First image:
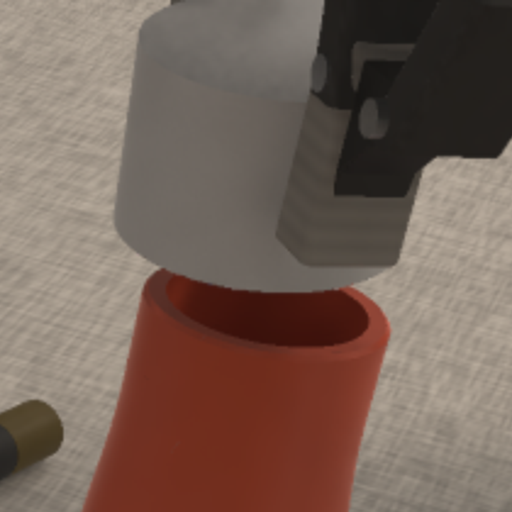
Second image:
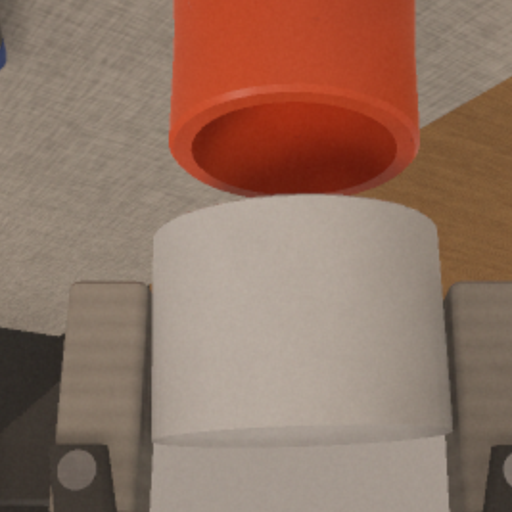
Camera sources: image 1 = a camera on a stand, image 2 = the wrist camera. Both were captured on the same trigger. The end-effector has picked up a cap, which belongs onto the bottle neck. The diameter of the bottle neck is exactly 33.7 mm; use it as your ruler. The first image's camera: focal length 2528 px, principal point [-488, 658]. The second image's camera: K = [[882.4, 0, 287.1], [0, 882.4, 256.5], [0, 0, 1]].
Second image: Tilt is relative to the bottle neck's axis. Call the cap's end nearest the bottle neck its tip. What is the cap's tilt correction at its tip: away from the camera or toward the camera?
The tip needs 4° away from the camera.

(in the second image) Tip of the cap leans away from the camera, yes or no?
No

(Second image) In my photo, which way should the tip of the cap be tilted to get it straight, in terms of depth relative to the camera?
Away from the camera

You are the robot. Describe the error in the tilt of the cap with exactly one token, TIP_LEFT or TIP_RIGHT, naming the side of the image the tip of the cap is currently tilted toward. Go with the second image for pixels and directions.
TIP_LEFT

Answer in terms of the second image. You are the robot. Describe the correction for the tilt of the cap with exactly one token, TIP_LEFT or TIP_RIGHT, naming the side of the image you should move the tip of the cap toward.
TIP_RIGHT

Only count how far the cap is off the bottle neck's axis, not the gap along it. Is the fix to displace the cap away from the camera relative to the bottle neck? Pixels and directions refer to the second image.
No

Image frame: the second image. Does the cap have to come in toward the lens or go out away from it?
in

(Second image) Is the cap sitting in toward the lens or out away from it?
out
